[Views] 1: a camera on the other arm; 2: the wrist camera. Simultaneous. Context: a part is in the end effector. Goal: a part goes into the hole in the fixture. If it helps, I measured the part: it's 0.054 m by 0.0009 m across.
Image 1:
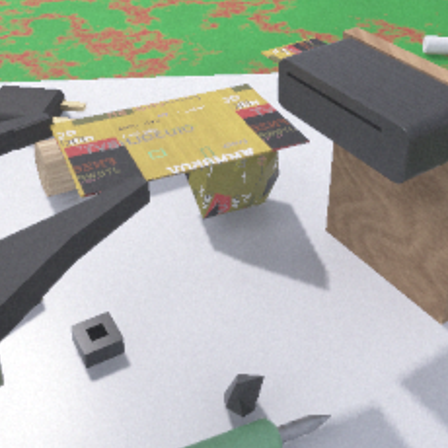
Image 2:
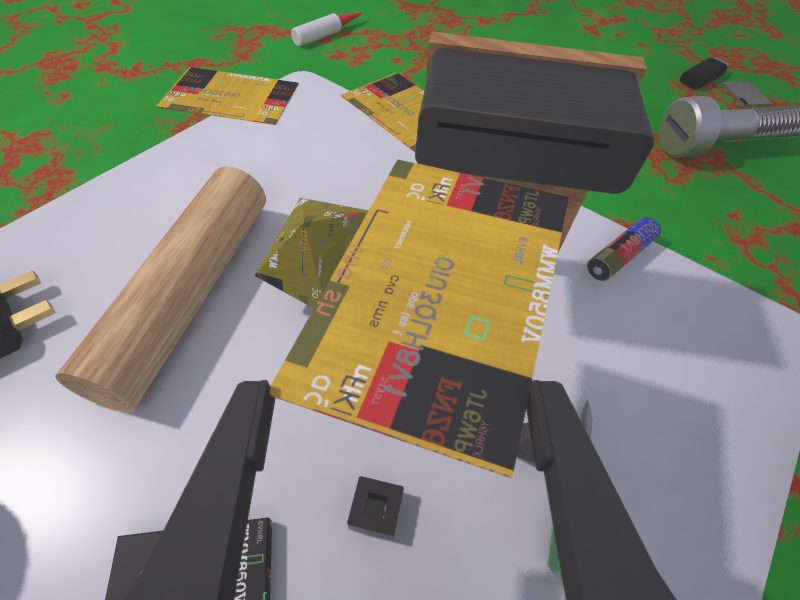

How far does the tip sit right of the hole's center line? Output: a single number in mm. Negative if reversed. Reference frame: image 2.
-12.7

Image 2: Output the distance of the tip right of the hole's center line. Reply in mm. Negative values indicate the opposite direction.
-12.7

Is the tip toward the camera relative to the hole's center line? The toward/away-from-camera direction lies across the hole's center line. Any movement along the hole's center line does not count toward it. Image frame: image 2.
No

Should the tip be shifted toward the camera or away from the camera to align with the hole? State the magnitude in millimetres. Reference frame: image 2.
Toward, 2.7 mm

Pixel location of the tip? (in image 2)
(480, 178)

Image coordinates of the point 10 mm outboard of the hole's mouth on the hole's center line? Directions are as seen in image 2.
(522, 154)

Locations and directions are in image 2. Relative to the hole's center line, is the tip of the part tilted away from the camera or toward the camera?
Away

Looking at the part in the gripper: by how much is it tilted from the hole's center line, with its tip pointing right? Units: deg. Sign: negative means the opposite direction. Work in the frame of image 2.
+11

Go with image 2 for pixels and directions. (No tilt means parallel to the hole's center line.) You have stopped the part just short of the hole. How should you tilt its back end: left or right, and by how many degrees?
Right, 11°

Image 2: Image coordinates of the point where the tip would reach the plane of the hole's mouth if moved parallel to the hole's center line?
(482, 144)

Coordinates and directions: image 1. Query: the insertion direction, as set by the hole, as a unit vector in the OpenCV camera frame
[0.85, -0.25, 0.47]

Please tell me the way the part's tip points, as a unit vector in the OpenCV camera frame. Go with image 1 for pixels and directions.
[0.93, -0.19, 0.31]

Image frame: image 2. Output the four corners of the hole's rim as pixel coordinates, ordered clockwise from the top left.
(439, 121), (608, 144), (606, 149), (439, 126)

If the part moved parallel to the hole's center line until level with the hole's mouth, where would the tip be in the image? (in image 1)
(310, 98)

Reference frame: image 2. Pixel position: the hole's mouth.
(522, 135)

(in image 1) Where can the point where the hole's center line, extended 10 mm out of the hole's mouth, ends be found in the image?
(311, 106)

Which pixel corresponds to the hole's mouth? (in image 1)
(331, 99)

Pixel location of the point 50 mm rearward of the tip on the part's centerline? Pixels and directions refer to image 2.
(433, 301)

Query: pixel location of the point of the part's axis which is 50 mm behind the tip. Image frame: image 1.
(158, 137)

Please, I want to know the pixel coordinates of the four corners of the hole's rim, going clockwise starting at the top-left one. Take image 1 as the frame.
(288, 71), (380, 127), (380, 131), (288, 75)

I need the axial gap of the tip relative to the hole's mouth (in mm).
17.5 mm

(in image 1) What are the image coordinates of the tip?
(276, 110)

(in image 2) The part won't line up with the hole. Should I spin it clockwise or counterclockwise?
Spin it 3° clockwise.

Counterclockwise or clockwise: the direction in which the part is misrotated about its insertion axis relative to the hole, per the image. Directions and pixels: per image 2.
counterclockwise

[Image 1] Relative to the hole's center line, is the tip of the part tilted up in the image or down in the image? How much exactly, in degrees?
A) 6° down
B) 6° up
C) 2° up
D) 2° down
A

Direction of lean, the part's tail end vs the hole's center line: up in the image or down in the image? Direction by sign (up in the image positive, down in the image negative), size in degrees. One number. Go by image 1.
+6
